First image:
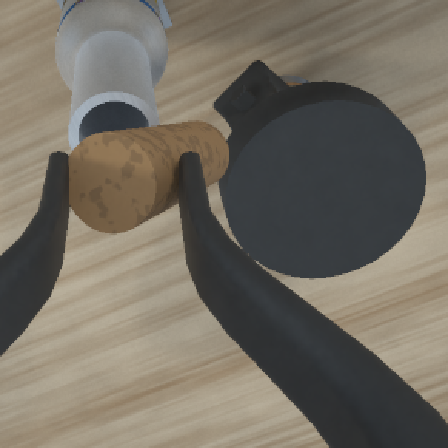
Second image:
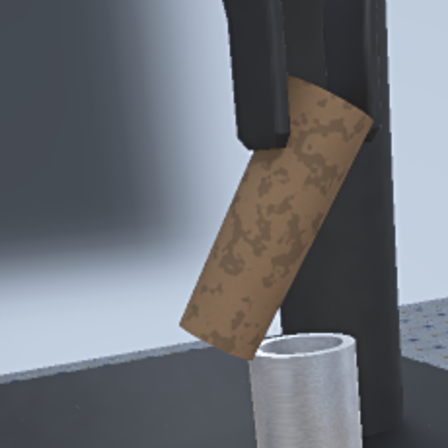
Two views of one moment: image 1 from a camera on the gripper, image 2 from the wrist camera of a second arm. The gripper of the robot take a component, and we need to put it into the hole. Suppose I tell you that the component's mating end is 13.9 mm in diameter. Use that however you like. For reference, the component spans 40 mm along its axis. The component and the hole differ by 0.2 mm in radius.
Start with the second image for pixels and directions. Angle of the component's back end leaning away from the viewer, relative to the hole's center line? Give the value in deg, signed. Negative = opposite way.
+4
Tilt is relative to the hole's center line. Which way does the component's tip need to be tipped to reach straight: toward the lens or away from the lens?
Away from the lens, by 4°.
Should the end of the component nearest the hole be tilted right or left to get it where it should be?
right
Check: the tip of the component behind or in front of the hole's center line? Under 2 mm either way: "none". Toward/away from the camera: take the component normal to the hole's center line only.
in front
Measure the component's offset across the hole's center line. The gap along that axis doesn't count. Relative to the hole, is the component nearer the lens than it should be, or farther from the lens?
Nearer
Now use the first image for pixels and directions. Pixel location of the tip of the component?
(196, 154)
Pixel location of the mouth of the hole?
(114, 135)
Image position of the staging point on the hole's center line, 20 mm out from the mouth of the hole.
(116, 182)
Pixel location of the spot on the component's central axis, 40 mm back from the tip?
(109, 182)
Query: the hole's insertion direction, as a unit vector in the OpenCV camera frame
[-0.03, -0.43, 0.90]
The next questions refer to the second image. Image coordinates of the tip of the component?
(216, 341)
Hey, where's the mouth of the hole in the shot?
(301, 344)
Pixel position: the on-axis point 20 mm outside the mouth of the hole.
(290, 223)
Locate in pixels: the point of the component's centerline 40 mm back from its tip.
(328, 102)
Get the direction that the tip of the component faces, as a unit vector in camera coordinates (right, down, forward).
[-0.44, 0.87, 0.22]
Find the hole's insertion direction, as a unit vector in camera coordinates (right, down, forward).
[0.09, 0.94, 0.32]
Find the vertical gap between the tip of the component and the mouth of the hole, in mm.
4 mm
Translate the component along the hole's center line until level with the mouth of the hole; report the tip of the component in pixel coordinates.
(218, 363)
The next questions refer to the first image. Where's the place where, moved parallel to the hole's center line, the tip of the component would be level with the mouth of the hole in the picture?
(194, 146)
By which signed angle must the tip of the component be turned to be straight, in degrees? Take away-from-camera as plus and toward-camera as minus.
-23°
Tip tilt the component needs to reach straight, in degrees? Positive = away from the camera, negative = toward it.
-23°
